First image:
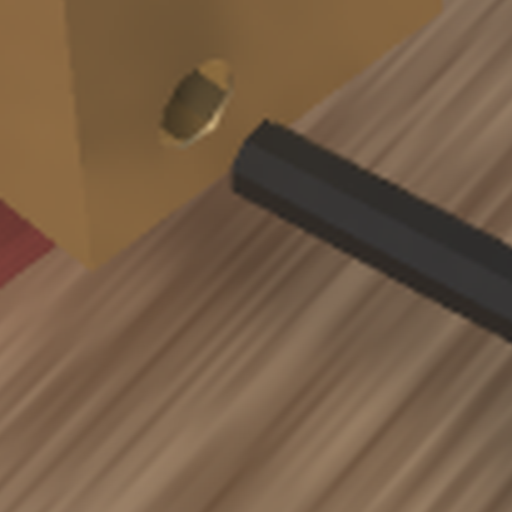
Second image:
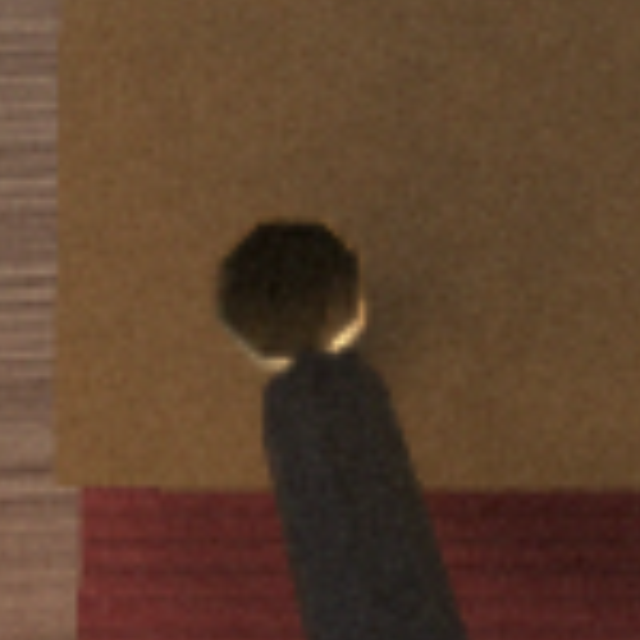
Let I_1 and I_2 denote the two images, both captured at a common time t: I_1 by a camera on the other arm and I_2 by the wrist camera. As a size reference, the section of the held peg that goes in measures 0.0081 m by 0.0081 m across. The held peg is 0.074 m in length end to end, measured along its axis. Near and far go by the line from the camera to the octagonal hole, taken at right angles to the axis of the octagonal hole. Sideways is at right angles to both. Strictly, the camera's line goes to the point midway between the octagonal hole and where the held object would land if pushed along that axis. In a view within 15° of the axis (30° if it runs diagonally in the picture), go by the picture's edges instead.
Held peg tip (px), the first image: (253, 156)
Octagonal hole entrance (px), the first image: (197, 104)
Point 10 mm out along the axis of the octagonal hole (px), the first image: (266, 155)
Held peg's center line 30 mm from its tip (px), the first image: (503, 289)
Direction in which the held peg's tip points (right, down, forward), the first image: [-0.79, -0.43, 0.44]
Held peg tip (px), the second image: (324, 409)
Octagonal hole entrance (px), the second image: (290, 291)
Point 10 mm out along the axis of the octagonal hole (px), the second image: (278, 345)
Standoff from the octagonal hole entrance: 5.2 mm
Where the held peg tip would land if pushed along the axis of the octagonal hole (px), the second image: (329, 379)
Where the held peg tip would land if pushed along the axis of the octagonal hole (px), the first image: (217, 130)

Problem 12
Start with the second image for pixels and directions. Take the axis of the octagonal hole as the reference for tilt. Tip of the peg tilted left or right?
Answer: Left

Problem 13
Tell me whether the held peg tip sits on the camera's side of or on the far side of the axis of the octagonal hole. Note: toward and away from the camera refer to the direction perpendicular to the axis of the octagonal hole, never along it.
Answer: Far side

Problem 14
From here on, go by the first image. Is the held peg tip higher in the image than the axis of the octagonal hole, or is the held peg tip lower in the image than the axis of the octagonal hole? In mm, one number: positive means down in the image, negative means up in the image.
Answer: 0.9

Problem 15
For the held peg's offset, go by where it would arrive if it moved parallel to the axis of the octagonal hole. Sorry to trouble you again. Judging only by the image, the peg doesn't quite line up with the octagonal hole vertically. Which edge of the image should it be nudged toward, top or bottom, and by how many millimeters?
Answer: Top, 0.9 mm
